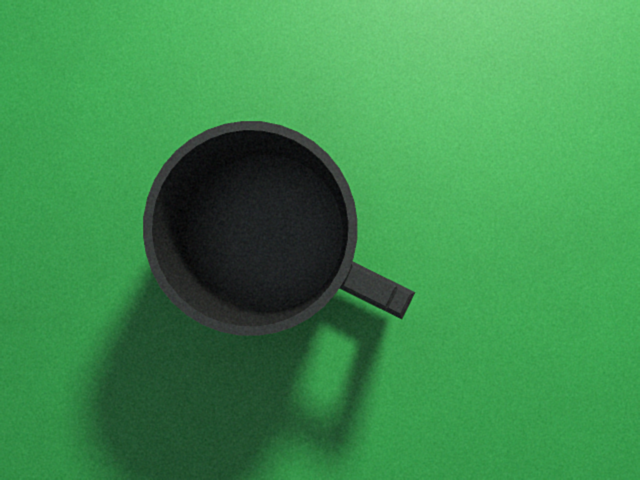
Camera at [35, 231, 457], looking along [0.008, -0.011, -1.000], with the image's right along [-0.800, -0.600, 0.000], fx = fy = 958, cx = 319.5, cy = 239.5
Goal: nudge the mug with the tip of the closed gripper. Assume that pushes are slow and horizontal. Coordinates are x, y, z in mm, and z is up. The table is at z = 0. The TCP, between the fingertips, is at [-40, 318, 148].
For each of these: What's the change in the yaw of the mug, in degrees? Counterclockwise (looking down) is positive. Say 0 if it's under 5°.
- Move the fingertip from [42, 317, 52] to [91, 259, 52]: -41
